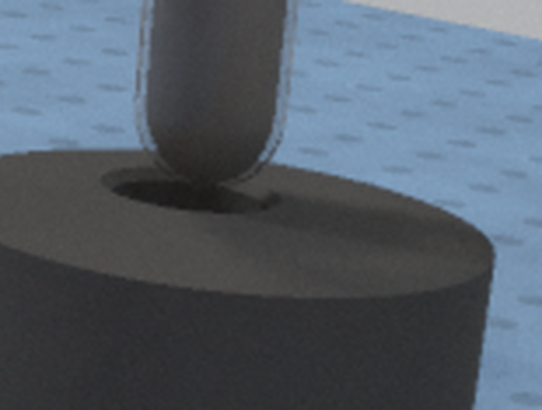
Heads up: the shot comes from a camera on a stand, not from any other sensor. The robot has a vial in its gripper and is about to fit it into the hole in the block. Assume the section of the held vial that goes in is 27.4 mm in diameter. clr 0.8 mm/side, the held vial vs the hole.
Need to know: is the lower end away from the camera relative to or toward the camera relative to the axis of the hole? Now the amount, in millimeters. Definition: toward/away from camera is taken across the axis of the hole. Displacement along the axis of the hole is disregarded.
Hard to tell from this view: probably between 9.0 mm toward and 3.0 mm away. A closer look or another angle would help.

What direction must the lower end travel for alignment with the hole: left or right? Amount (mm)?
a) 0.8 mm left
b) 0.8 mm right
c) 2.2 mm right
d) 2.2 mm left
d

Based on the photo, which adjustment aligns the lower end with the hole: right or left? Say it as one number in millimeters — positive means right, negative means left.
-2.2
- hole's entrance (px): (190, 189)
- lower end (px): (203, 185)
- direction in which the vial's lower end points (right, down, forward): [-0.13, 0.89, 0.44]
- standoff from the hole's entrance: 1.3 mm
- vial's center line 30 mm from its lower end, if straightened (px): (219, 14)
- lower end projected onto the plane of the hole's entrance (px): (202, 193)
